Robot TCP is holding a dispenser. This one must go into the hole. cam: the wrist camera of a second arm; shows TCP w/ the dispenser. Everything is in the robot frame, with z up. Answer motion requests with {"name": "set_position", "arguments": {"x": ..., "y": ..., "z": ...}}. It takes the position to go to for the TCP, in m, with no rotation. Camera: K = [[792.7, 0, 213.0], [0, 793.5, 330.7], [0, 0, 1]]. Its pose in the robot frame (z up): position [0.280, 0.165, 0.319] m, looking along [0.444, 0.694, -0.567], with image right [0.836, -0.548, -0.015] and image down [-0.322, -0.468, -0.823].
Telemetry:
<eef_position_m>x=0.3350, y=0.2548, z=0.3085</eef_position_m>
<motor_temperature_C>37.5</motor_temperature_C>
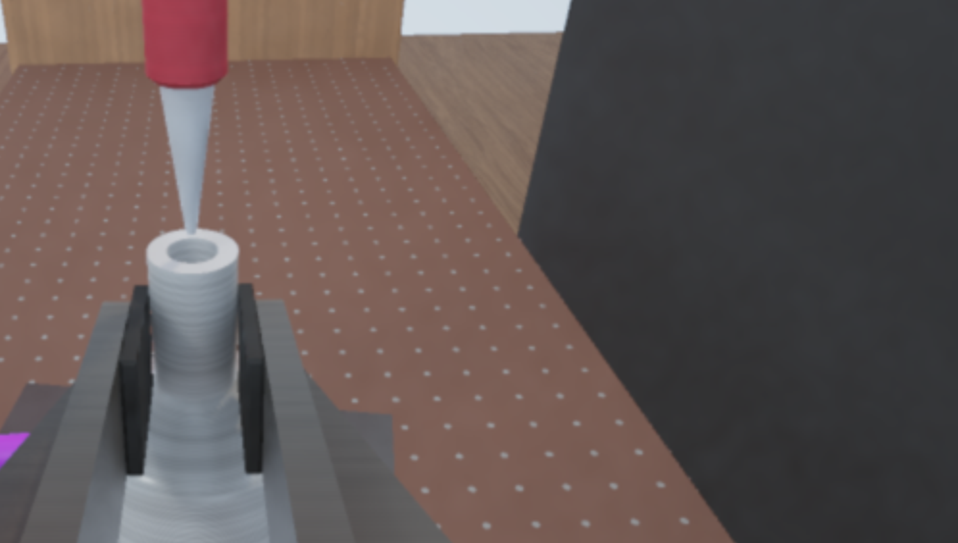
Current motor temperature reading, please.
37.5 C

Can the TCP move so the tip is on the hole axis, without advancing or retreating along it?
{"name": "set_position", "arguments": {"x": 0.3352, "y": 0.2549, "z": 0.3085}}

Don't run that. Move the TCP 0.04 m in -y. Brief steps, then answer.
Now at x=0.3350, y=0.2548, z=0.3085
Move by x=0.0000, y=-0.0400, z=0.0000
x: 0.3350 + 0.0000 = 0.3350
y: 0.2548 - 0.0400 = 0.2148
z: 0.3085 + 0.0000 = 0.3085
So: {"name": "set_position", "arguments": {"x": 0.3350, "y": 0.2148, "z": 0.3085}}
